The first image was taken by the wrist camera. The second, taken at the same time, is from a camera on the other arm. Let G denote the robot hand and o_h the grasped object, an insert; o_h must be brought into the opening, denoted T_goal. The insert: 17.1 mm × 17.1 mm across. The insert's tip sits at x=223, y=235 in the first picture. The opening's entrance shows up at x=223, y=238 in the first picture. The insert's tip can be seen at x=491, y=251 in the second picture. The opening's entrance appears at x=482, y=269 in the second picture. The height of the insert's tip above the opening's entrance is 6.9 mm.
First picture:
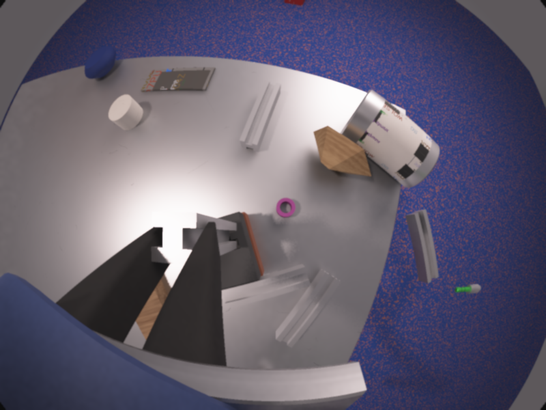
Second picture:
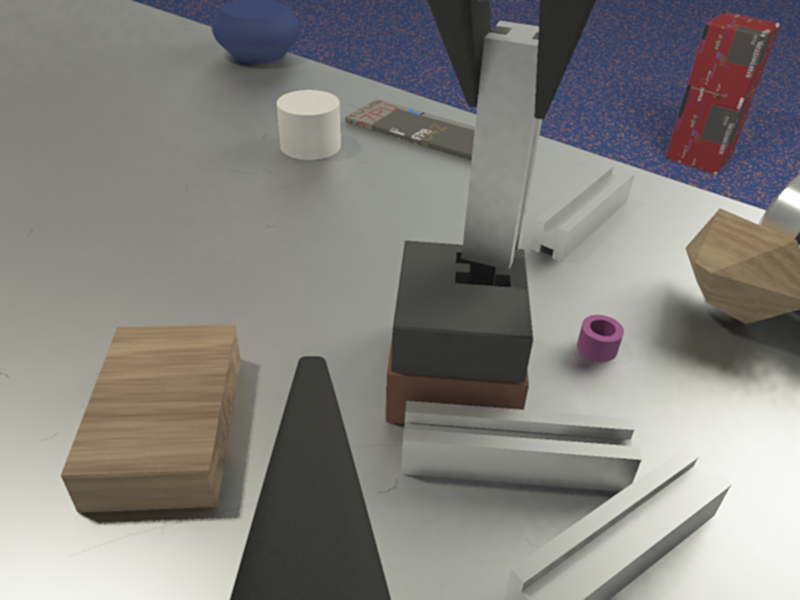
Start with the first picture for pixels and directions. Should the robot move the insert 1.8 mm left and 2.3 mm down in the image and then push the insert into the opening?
No. Twist the insert 17° counterclockwise, as seen from its back end. Then make that move, and guide it straight in.
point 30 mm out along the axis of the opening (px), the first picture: x=211, y=240
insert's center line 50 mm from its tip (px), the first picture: x=198, y=236
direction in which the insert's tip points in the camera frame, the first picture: [0.00, 0.13, 0.99]
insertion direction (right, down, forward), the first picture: [0.00, 0.13, 0.99]
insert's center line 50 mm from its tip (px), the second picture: x=510, y=117
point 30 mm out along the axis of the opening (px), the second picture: x=492, y=195
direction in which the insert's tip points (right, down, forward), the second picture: [-0.03, 0.78, 0.62]
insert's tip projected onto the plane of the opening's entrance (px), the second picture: x=489, y=266
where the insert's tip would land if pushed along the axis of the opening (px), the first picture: x=226, y=235
